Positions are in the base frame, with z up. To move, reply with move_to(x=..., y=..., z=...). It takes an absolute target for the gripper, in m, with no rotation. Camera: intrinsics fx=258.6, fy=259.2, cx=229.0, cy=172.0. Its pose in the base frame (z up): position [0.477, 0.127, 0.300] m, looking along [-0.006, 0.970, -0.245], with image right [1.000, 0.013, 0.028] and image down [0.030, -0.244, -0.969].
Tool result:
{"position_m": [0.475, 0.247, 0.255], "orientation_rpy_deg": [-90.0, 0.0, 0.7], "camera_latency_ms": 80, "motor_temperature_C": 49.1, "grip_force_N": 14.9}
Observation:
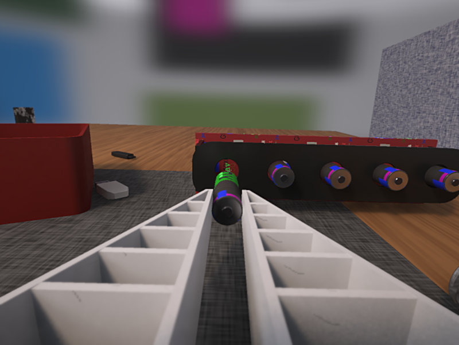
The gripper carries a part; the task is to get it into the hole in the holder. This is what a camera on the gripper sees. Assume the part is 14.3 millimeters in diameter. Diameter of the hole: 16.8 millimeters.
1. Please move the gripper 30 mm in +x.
move_to(x=0.505, y=0.247, z=0.255)
